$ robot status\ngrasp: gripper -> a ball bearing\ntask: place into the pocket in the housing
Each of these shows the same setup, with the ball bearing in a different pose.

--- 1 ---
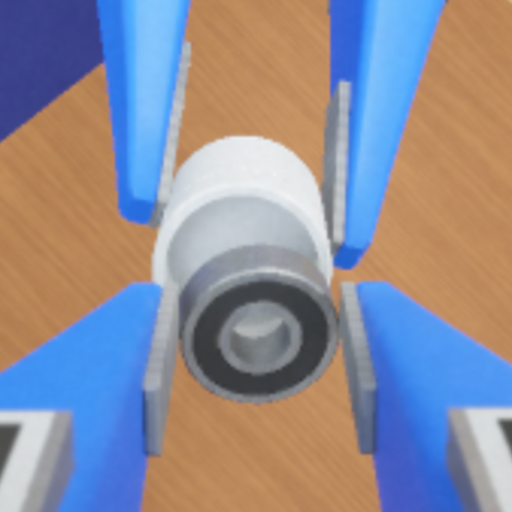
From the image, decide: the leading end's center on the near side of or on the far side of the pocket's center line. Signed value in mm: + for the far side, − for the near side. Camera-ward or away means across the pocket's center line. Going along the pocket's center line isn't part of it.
1.8
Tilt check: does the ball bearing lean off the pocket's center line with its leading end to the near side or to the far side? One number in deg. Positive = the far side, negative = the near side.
-12
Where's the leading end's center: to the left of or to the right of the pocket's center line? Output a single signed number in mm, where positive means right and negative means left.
1.5
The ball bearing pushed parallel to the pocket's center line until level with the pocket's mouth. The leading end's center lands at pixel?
(255, 285)

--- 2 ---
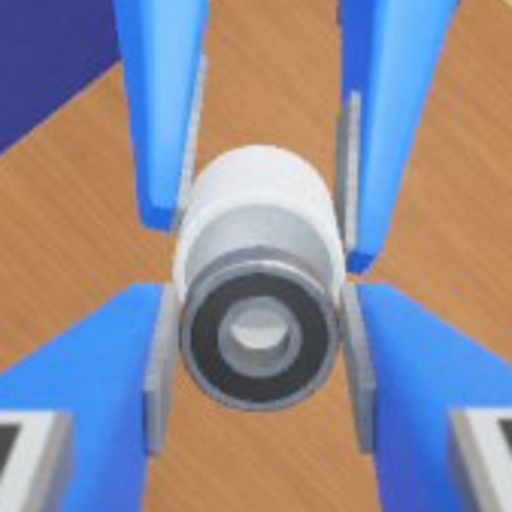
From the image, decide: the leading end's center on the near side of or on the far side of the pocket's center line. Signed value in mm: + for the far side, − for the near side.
0.0
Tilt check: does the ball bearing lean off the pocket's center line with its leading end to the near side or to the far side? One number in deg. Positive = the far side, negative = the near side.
0
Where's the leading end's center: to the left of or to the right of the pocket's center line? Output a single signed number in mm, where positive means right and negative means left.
0.0
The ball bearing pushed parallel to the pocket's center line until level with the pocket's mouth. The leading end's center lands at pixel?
(258, 275)

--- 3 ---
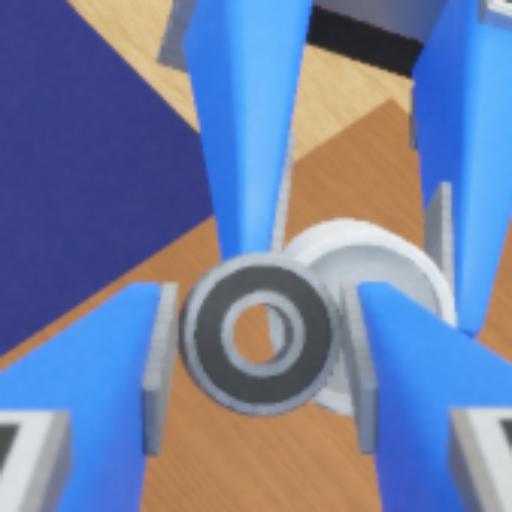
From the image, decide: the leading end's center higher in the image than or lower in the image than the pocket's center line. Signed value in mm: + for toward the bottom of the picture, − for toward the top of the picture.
0.5
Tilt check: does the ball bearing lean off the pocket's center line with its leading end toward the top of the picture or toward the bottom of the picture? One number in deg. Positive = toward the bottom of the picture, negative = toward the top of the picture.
7
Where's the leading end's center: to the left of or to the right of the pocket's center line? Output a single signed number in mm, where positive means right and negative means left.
-11.7
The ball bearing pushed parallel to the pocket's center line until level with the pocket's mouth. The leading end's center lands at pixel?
(254, 329)

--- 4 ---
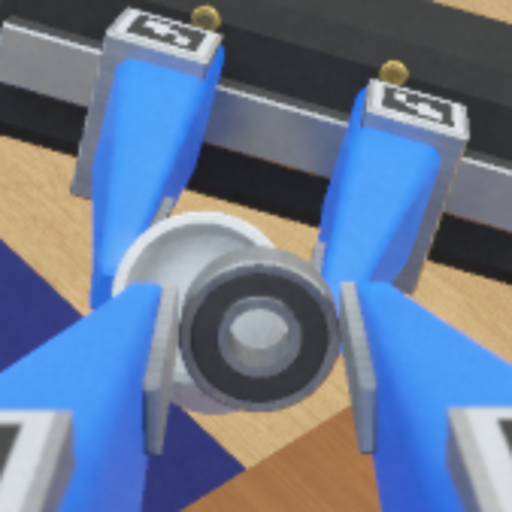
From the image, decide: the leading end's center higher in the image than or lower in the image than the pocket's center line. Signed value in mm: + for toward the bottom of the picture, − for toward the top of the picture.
4.0
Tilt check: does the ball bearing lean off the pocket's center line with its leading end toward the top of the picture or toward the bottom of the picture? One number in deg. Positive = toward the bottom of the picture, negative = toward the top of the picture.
-32
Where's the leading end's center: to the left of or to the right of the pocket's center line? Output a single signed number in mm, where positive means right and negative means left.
6.8
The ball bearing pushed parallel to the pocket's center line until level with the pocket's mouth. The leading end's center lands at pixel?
(261, 332)
